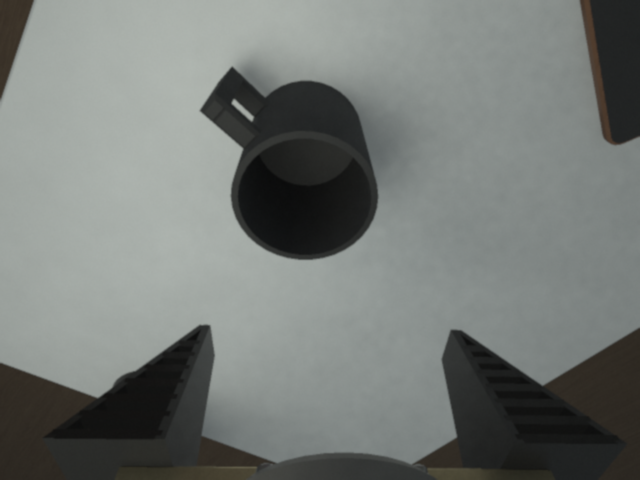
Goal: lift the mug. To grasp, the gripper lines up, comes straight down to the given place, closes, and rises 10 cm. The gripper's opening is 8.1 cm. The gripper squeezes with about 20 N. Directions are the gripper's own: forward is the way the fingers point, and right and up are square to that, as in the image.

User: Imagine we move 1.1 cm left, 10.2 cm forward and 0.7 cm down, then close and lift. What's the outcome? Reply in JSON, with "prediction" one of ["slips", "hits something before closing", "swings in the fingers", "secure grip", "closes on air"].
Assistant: {"prediction": "secure grip"}
